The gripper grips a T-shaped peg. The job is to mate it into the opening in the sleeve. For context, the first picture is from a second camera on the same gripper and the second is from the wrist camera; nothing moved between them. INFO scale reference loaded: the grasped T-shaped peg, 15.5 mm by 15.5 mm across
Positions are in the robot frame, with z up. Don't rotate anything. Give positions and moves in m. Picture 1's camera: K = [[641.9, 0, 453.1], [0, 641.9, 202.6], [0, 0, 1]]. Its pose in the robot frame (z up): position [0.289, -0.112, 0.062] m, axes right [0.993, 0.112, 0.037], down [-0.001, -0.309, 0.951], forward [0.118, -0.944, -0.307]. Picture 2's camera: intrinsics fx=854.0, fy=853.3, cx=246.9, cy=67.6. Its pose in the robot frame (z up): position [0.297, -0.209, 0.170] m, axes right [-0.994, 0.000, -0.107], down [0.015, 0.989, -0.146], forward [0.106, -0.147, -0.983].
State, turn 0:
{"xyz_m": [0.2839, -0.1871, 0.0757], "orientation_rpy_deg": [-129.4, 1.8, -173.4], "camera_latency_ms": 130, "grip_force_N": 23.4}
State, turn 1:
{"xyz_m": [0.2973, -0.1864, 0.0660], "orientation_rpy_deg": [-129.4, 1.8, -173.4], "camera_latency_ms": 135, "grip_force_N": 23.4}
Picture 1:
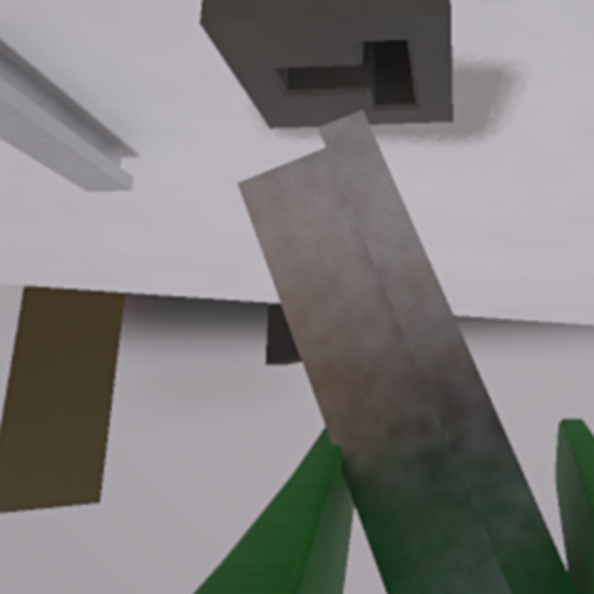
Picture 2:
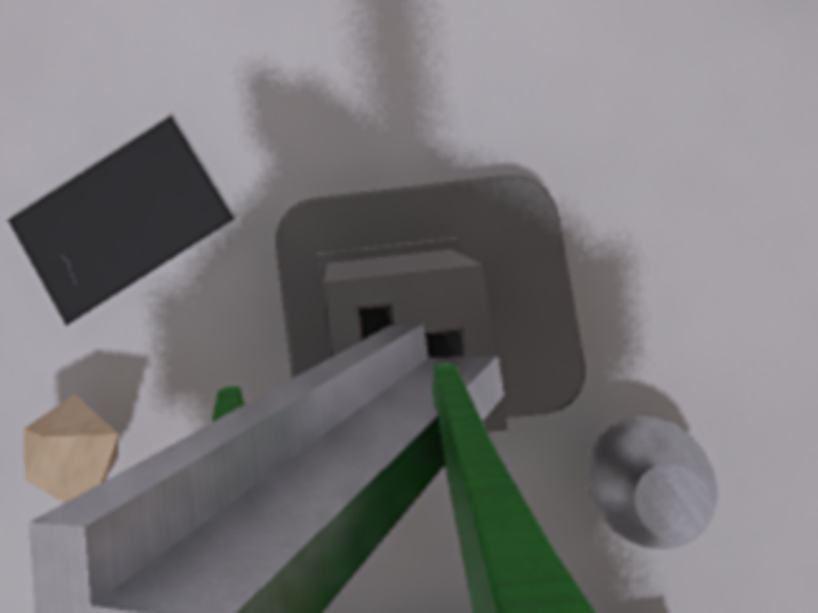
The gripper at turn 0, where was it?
[0.2839, -0.1871, 0.0757]
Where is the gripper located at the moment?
[0.2973, -0.1864, 0.0660]
